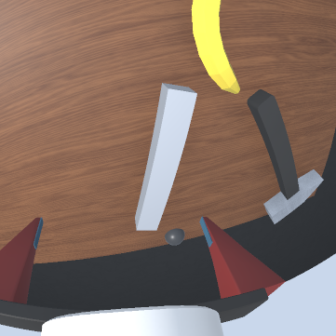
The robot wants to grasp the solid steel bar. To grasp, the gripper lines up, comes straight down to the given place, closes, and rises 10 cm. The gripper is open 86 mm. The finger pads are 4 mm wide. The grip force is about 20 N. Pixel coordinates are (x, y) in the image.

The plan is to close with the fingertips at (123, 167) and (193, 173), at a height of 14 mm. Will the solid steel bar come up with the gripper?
Yes
